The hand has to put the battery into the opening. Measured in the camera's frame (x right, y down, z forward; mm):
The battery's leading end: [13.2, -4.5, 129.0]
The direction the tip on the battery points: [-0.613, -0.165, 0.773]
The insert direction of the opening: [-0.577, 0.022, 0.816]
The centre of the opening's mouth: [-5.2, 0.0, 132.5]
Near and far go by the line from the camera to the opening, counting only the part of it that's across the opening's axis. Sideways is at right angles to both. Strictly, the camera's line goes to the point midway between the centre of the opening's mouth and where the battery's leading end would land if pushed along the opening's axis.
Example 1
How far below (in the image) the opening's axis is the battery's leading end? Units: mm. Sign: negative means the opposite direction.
-3
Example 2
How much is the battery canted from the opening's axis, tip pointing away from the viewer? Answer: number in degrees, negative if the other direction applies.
-3
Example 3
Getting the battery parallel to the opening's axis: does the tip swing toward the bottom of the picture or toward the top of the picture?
down
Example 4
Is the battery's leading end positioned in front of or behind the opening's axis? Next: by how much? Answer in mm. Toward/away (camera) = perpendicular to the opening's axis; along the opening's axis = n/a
13 mm behind
